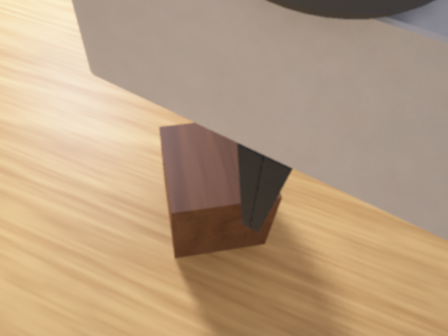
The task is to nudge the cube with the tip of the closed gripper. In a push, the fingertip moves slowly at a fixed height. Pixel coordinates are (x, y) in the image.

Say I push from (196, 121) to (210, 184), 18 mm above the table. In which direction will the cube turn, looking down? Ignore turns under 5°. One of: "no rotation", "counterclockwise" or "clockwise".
no rotation
